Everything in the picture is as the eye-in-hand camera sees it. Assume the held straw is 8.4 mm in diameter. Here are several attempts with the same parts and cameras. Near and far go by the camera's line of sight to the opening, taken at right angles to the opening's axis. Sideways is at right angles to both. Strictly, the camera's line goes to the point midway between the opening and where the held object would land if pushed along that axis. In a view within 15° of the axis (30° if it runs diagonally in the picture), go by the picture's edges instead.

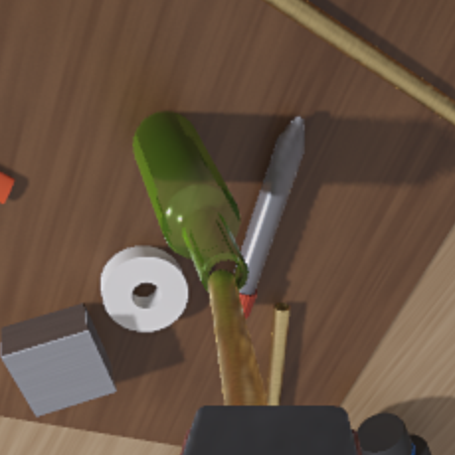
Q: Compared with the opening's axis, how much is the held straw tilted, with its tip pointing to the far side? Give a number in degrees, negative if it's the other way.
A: 17

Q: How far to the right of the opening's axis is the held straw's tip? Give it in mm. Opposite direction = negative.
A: -2
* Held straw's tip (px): (221, 283)
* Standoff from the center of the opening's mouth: 3 mm

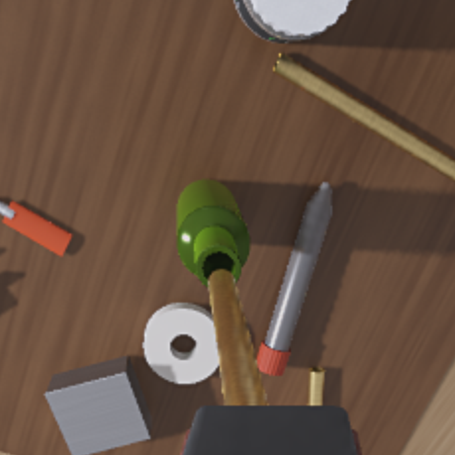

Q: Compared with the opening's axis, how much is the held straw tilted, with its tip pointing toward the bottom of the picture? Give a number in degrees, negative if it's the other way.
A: 0

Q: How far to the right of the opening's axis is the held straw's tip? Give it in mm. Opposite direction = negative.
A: 0
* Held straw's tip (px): (221, 283)

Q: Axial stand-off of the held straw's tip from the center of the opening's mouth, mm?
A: Hard to tell when looking along the axis: about 14 to 39 mm. A look from the side would settle it.

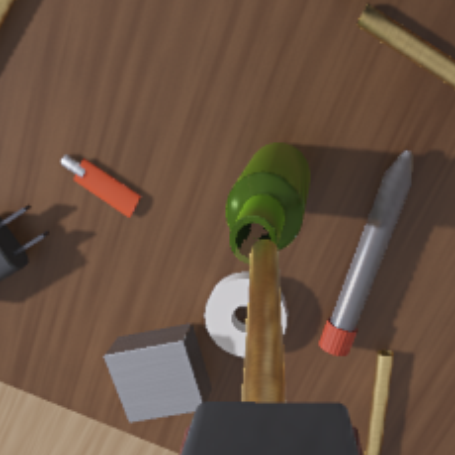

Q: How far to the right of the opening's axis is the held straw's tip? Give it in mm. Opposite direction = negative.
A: 4
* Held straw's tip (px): (264, 253)
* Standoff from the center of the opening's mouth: 6 mm

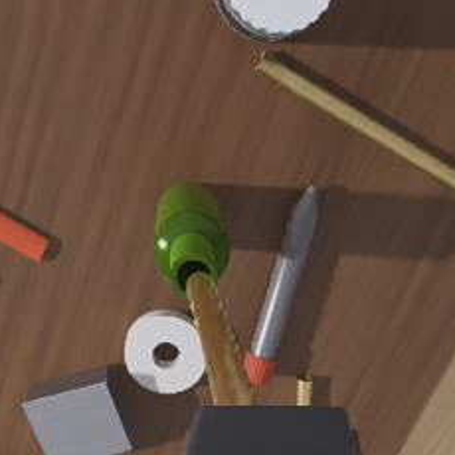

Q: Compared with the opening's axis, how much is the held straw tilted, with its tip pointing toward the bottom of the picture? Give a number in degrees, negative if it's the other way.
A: 0

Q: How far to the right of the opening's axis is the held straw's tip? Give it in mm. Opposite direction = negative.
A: 2
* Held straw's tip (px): (200, 285)

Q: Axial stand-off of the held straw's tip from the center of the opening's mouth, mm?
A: Hard to tell when looking along the axis: about 3 to 27 mm. A look from the side would settle it.

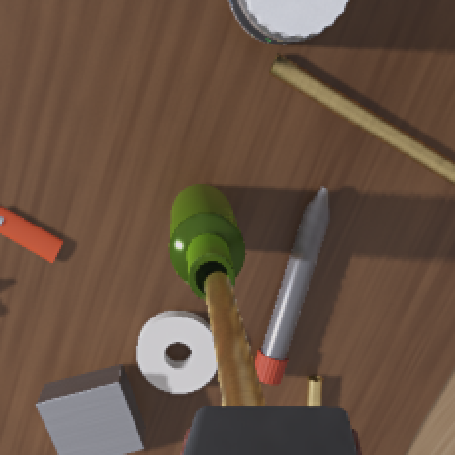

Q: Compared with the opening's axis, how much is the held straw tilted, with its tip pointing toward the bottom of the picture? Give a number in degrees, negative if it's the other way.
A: 0

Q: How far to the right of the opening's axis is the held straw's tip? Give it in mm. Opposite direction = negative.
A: 1
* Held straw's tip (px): (218, 285)

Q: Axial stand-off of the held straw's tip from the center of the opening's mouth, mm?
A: Hard to tell when looking along the axis: about 4 to 28 mm. A look from the side would settle it.

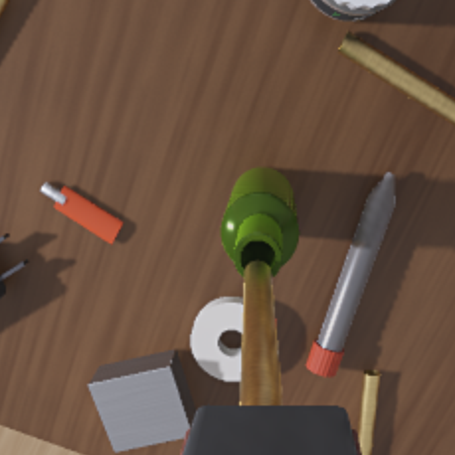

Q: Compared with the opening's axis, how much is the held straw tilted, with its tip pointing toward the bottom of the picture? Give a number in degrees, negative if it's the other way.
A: -1

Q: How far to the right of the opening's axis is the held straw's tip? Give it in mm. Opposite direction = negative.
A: 0
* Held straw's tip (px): (257, 274)

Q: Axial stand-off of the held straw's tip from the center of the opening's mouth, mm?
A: Hard to tell when looking along the axis: about 0 to 20 mm. A look from the side would settle it.
